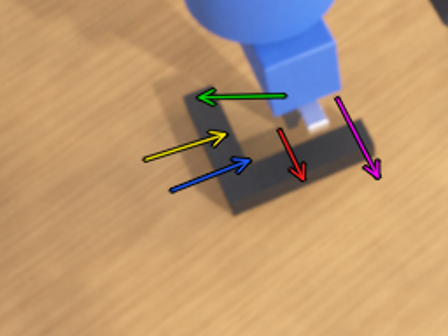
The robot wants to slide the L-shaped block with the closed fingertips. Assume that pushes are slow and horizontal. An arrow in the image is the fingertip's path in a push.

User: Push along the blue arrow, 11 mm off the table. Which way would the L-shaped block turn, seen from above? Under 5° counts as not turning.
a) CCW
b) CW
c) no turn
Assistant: c
